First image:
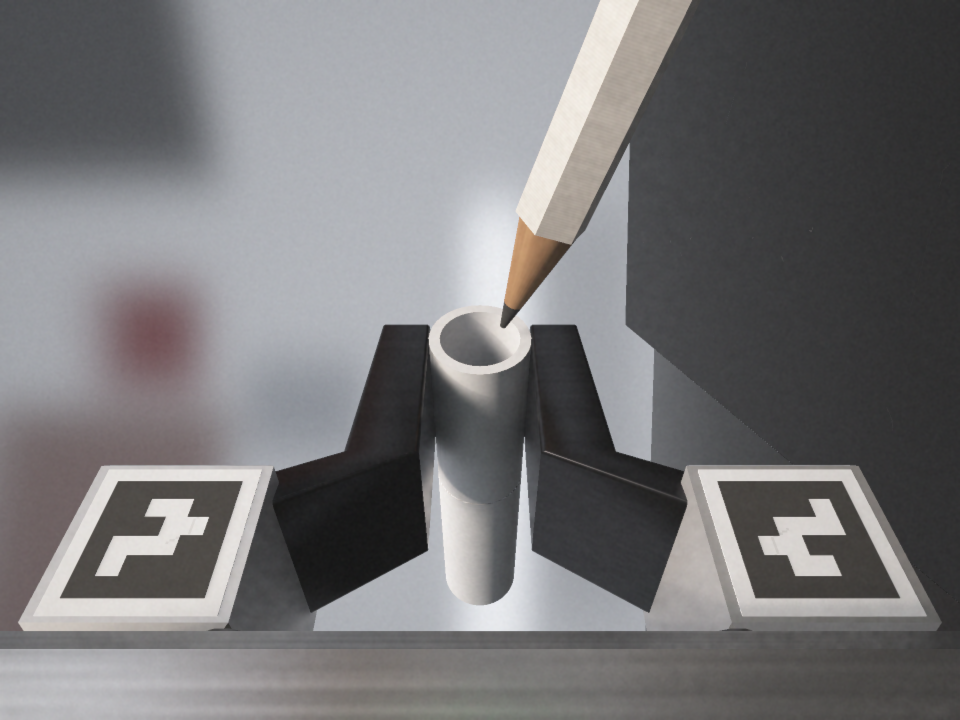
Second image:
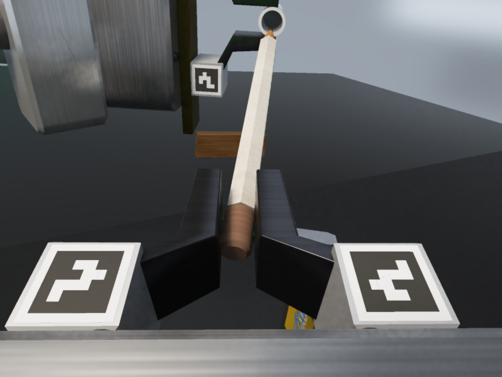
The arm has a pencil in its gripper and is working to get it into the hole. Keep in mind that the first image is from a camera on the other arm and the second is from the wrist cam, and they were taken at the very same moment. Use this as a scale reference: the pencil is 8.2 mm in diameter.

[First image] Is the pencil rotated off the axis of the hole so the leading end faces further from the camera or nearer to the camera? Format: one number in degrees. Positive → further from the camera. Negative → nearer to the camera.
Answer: +1

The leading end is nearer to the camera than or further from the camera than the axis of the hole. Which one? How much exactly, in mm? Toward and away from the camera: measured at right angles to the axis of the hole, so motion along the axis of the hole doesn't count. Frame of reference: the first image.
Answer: 0.2 mm nearer
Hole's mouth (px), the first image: (479, 337)
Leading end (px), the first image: (503, 326)
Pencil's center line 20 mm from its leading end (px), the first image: (563, 193)
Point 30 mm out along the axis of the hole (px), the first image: (479, 110)
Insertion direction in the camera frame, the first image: [0.00, 0.72, 0.70]
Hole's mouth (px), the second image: (271, 22)
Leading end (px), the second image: (270, 29)
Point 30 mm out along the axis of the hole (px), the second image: (270, 28)
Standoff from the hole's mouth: 2.2 mm
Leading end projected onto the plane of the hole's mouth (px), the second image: (270, 28)
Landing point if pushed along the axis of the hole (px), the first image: (502, 339)
